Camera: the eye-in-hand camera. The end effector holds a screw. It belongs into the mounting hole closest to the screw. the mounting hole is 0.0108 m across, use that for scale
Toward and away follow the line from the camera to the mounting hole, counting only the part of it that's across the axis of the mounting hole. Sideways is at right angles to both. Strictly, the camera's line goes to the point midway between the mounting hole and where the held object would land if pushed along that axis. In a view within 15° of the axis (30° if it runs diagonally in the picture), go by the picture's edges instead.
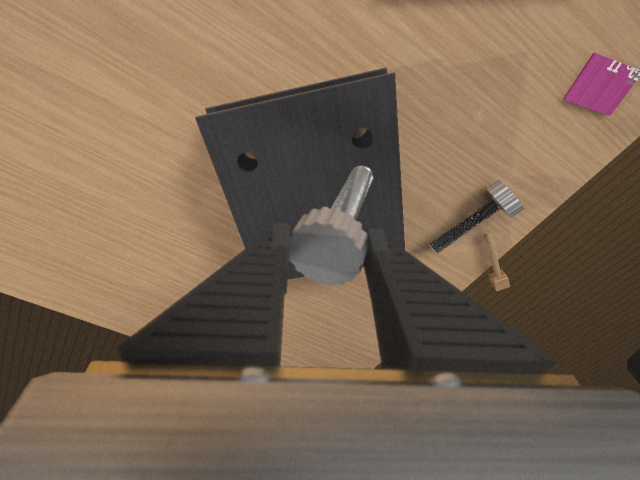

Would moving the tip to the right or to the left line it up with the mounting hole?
Right
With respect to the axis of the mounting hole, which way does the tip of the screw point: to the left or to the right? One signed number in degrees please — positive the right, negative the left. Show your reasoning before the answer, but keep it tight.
Tip at (361, 176)
50 mm back along its center line: (331, 240)
If it were straight, that would be at (382, 238)
The difference has a component of 49.0 px to the left
At about 3.17 px/mm, that's 49.0 / 3.17 = 15.5 mm
Its back end leans asin(15.5 / 50) = 18° that way, so its tip points to the right
Answer: 18
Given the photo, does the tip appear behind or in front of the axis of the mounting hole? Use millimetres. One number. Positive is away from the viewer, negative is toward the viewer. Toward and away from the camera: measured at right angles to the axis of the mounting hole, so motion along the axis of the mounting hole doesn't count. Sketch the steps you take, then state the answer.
Tip at (361, 176), mounting hole at (362, 139)
Gap along the axis ≈ 31.2 mm
Pushed straight in, it lands at (353, 152)
Its miss has a component of 8.3 px away from the viewer
Scale that way ≈ 1.9 px/mm
Offset = 8.3 / 1.9 = 4.4 mm
Answer: 4.4
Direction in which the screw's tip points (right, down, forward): [0.31, -0.57, 0.76]
